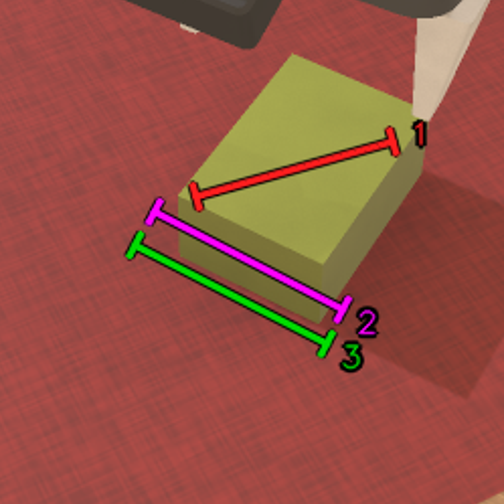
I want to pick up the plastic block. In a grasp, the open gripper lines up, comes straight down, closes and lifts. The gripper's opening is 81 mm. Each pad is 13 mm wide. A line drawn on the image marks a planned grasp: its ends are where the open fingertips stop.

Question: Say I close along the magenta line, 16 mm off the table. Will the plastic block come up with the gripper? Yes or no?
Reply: Yes
